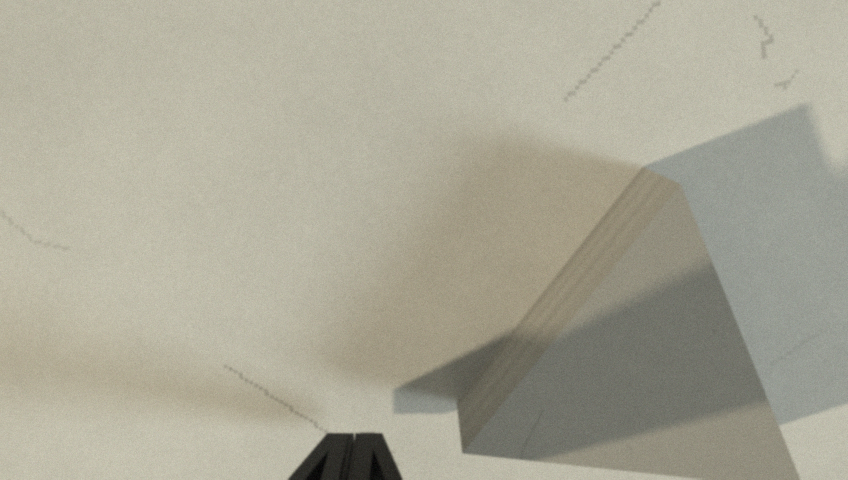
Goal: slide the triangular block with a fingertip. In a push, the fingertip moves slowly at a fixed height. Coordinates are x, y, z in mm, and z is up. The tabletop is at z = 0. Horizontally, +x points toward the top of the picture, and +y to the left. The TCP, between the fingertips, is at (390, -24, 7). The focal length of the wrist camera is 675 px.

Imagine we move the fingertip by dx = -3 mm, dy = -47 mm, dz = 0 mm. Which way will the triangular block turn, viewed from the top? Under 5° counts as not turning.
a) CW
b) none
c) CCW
b
